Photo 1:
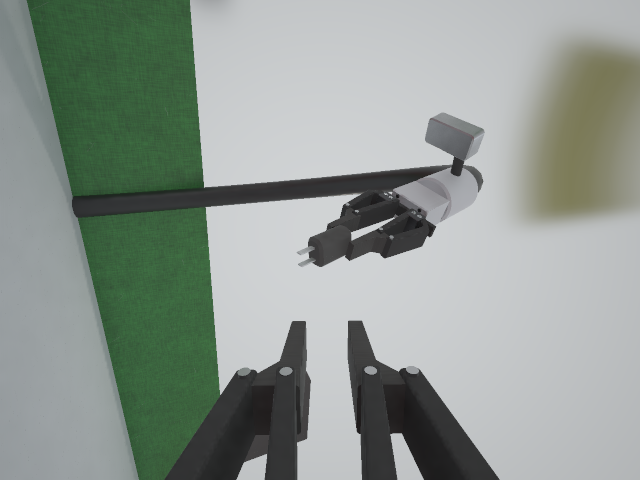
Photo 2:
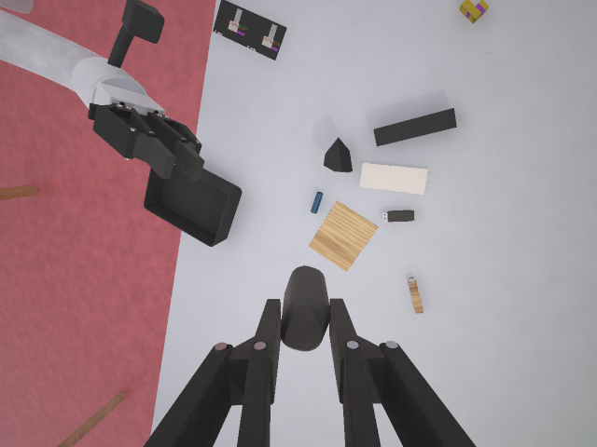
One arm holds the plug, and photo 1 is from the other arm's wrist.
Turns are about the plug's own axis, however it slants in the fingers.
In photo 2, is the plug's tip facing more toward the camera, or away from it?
away
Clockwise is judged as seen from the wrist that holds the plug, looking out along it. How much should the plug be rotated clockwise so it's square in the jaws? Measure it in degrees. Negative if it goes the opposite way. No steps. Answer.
-19
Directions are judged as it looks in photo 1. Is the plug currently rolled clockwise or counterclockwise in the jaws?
counterclockwise
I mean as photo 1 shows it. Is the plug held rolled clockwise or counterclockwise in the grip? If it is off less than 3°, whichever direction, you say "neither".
counterclockwise
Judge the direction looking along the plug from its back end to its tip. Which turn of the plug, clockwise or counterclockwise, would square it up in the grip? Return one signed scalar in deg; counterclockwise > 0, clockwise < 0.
19
